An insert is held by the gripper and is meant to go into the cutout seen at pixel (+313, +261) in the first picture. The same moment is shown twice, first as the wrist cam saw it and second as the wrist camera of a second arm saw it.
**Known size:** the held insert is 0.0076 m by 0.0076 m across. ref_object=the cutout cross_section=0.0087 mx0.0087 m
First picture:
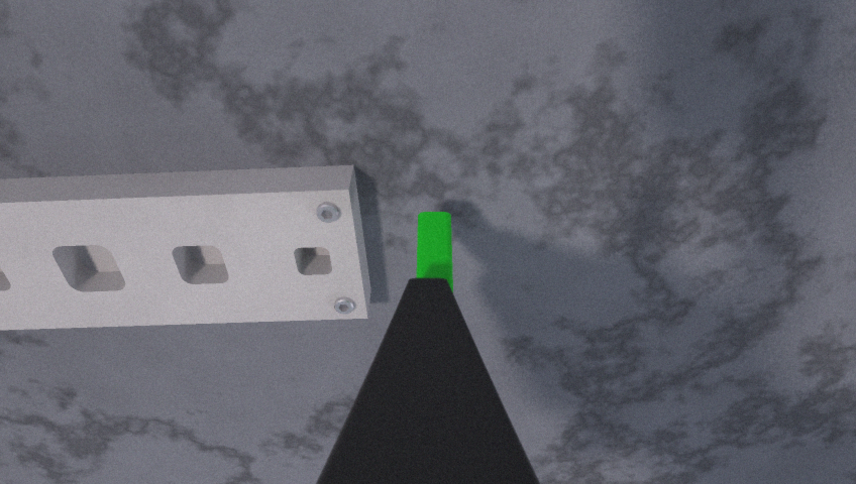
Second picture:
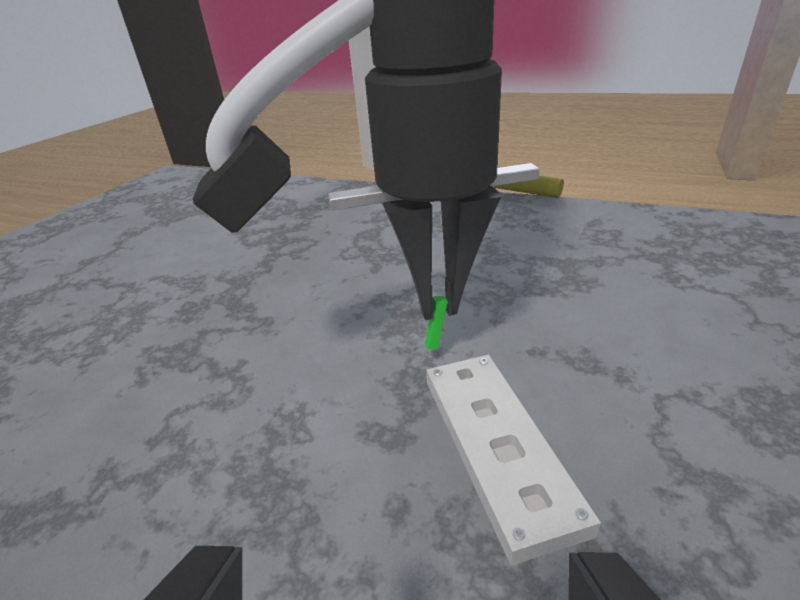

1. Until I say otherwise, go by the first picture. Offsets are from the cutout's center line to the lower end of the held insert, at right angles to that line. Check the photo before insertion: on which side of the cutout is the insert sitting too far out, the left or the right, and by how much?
The right, 27 mm
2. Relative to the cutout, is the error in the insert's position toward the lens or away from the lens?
Toward the lens
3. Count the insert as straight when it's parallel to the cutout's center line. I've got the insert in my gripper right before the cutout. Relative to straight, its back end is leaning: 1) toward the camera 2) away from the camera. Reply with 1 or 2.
2
